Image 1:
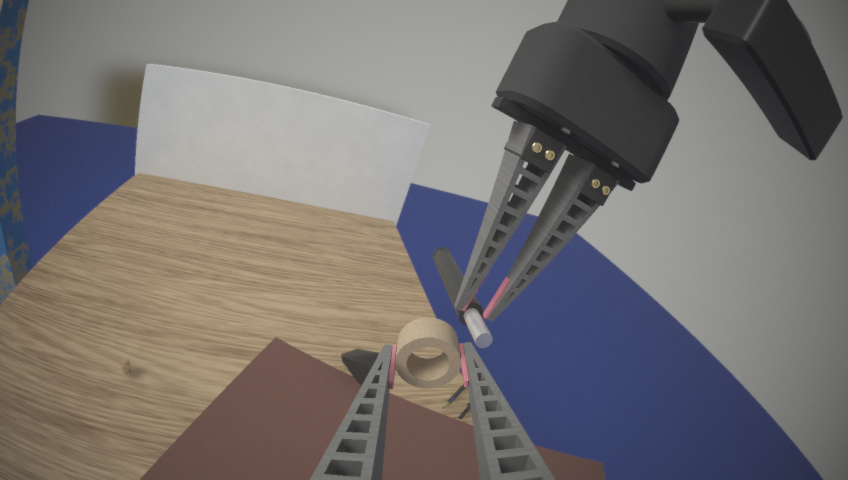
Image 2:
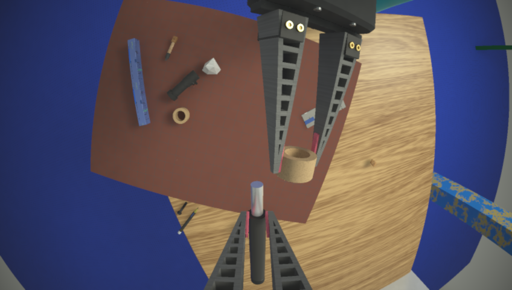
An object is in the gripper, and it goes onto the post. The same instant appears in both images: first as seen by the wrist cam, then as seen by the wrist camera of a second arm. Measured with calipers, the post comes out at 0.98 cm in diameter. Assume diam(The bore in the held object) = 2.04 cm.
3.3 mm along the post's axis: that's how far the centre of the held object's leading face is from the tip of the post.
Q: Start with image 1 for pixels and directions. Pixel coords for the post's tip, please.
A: (484, 340)

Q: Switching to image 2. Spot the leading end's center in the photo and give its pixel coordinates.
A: (293, 173)

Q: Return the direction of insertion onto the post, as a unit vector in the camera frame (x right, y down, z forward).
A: [0.01, 0.92, 0.39]

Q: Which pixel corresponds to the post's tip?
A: (256, 184)

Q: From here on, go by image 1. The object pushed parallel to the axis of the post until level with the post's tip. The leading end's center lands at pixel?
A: (426, 339)

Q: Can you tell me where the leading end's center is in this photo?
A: (427, 342)

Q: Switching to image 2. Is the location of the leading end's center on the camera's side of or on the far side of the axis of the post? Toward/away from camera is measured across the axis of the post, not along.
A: far side

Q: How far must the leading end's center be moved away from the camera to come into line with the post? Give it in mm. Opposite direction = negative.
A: -13

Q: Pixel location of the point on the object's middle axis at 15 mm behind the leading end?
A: (296, 156)

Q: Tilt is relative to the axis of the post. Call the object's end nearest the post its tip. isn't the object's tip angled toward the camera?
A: yes

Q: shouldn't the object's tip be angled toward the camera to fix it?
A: no

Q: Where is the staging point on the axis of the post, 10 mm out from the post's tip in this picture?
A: (256, 173)

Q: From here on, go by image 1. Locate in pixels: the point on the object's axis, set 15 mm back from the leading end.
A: (428, 360)

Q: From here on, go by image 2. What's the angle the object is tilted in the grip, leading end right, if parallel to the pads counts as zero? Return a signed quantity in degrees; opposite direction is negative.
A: 0

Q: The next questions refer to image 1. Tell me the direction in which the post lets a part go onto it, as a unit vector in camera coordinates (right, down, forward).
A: [-0.12, -0.30, 0.95]

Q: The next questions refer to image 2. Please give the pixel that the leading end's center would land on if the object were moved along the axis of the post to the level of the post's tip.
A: (293, 177)

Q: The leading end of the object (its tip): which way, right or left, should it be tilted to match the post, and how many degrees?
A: Right, 6°

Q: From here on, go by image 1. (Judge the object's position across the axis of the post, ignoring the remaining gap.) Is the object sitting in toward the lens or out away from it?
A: in

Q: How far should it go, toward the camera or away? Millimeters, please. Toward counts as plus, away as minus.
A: -14 mm
